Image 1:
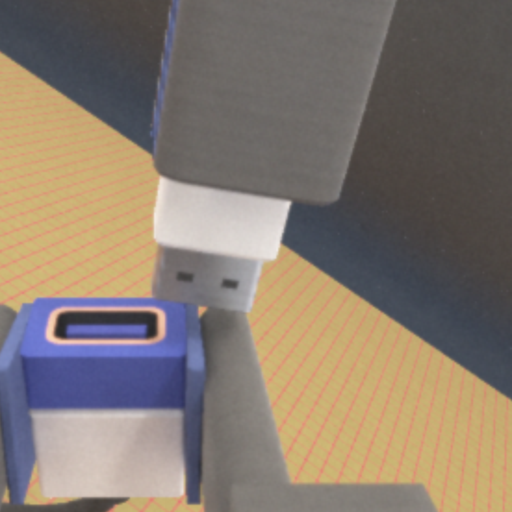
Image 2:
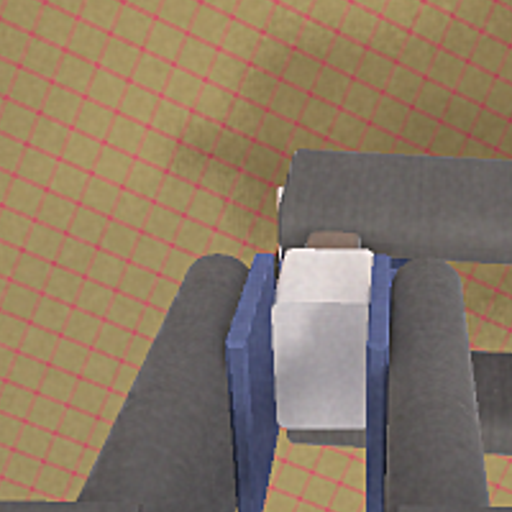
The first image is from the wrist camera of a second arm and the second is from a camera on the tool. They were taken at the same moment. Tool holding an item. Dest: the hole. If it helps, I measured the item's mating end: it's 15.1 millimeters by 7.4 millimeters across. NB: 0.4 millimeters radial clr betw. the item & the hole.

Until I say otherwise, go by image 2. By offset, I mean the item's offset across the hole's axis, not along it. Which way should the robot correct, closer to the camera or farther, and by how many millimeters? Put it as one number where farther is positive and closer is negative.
+14.3 mm
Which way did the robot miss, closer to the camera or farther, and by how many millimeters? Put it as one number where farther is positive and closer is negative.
-14.3 mm
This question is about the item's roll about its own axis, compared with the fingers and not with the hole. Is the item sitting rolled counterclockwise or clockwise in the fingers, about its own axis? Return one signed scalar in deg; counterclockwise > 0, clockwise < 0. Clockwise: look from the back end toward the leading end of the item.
0
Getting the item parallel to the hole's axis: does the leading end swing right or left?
Left
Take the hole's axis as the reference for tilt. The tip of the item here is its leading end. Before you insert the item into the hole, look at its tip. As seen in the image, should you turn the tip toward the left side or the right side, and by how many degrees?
The left side, 7 degrees
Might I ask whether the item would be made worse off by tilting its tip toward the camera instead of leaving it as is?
No
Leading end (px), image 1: (200, 297)
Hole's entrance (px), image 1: (106, 325)
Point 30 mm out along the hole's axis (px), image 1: (95, 130)
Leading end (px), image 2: (334, 282)
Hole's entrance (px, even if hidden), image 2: (340, 345)
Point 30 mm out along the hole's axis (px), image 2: (359, 479)
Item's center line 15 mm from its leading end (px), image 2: (328, 327)
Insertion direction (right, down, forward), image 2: [-0.14, -0.62, 0.77]
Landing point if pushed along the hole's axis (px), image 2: (332, 266)
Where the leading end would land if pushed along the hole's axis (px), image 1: (199, 321)
